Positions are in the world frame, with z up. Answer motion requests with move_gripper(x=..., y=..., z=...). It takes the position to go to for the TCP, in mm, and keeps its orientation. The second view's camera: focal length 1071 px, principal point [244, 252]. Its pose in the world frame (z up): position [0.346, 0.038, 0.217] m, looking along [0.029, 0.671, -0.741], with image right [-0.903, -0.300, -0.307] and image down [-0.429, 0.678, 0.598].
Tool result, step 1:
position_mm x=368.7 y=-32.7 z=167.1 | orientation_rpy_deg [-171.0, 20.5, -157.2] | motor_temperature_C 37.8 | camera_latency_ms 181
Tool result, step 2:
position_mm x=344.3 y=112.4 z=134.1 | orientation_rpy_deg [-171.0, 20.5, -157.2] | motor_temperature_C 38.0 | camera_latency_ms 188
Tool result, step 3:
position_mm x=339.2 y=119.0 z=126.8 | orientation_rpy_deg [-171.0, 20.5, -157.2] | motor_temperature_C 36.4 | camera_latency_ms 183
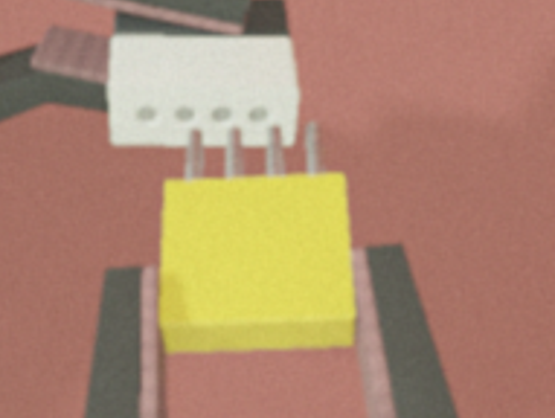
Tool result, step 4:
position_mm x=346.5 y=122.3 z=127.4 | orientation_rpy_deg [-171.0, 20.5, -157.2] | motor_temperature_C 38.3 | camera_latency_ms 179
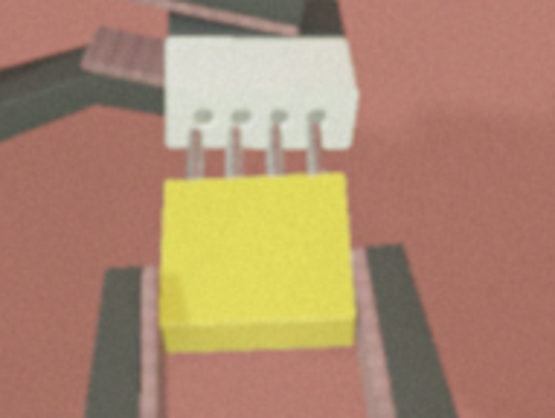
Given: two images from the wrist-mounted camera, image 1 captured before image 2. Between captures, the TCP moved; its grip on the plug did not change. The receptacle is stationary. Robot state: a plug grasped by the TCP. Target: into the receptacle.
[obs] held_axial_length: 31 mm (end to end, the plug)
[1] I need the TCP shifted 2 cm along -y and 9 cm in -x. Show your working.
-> Now at x=346.5 y=122.3 z=127.4
Move by x=-90.0 y=-20.0 z=0.0
x: 346.5 - 90.0 = 256.5
y: 122.3 - 20.0 = 102.3
z: 127.4 + 0.0 = 127.4
=> move_gripper(x=256.5, y=102.3, z=127.4)
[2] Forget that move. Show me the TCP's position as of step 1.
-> x=368.7 y=-32.7 z=167.1
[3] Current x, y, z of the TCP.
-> x=346.5 y=122.3 z=127.4
